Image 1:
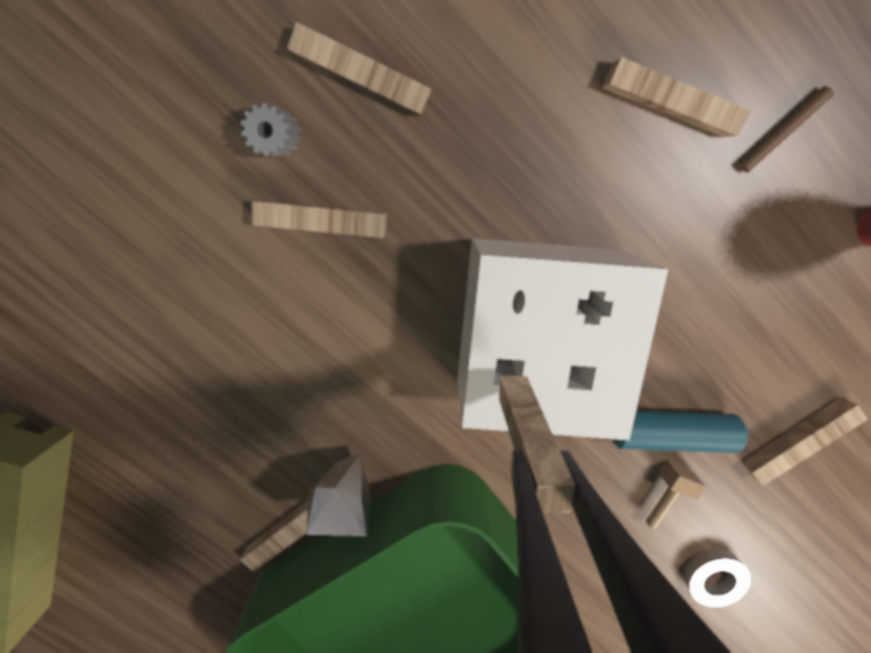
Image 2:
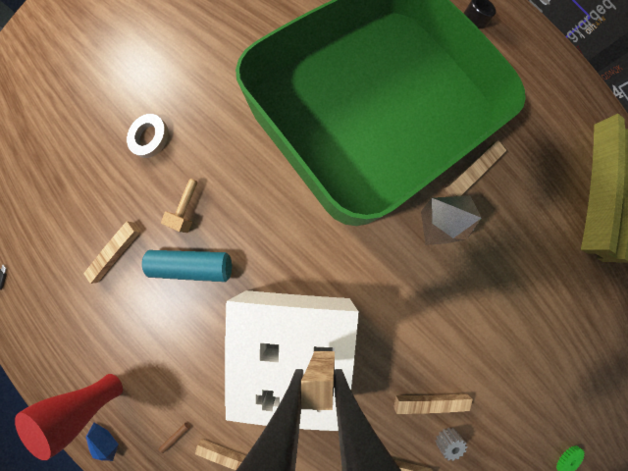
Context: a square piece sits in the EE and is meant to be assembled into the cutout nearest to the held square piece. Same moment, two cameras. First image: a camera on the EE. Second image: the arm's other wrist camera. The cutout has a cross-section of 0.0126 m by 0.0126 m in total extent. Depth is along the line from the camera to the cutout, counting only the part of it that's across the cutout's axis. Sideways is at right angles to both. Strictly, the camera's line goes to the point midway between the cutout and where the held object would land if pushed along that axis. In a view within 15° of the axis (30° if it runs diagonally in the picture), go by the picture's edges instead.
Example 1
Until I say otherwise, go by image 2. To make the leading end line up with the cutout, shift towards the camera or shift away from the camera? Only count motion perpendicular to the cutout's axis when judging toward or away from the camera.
away
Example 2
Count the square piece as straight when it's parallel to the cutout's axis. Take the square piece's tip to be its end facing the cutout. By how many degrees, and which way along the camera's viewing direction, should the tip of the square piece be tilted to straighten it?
8° toward the camera
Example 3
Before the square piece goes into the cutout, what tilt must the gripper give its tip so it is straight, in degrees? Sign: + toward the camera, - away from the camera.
+8°
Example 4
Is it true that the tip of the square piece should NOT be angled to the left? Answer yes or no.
no
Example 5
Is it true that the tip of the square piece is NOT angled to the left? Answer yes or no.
yes
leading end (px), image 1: [512, 387]
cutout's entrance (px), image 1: [509, 372]
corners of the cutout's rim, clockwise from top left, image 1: [496, 358], [525, 360], [521, 386], [493, 384]
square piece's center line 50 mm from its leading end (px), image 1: [542, 468]
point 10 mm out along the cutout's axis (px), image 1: [512, 381]
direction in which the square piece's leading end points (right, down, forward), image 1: [-0.04, -0.44, 0.90]
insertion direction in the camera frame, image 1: [0.02, -0.31, 0.95]
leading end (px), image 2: [324, 361]
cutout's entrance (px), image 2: [323, 357]
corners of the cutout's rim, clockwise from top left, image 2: [313, 346], [335, 347], [333, 367], [312, 366]
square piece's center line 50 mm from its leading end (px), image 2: [319, 385]
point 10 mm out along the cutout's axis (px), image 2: [324, 362]
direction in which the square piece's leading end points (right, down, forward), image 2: [0.06, 0.16, 0.99]
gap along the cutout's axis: 12 mm
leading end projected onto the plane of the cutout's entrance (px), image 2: [324, 354]
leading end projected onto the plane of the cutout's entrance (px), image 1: [508, 376]
